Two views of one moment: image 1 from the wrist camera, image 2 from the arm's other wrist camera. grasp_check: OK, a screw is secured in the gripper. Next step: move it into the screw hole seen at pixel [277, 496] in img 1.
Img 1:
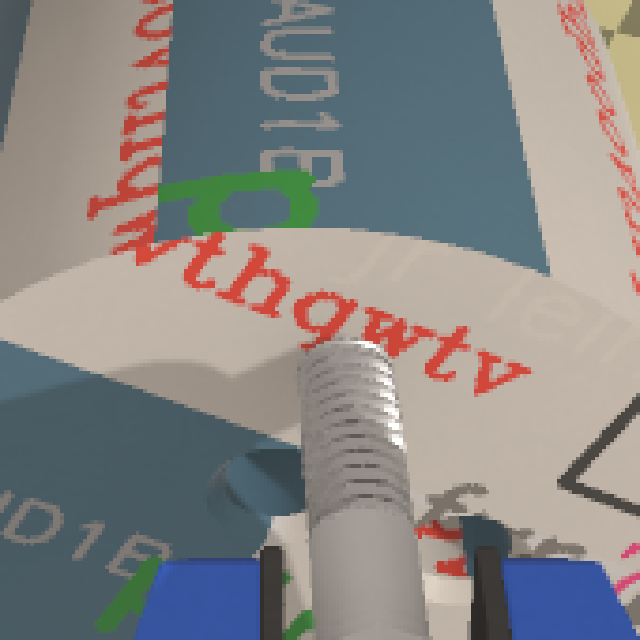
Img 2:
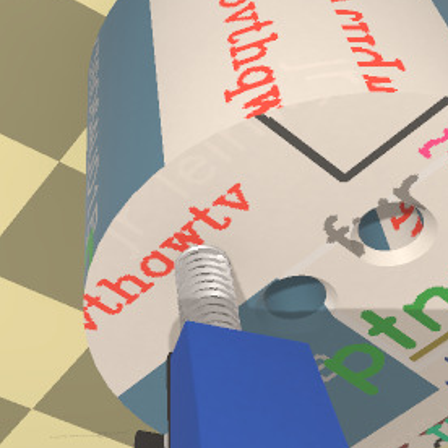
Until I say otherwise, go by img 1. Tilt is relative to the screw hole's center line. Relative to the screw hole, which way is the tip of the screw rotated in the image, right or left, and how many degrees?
Left, 2.0 degrees
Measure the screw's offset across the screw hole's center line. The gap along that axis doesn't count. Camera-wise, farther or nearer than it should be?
Nearer
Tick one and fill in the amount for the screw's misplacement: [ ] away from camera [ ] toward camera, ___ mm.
Toward camera, 11.9 mm
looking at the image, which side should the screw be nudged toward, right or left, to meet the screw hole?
left
